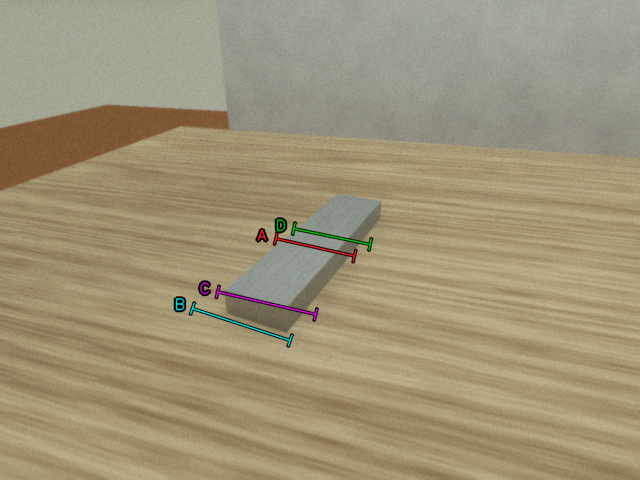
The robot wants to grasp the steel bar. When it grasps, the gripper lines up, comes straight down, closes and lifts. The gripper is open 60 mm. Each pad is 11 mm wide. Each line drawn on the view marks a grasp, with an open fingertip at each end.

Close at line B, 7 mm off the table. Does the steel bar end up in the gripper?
No
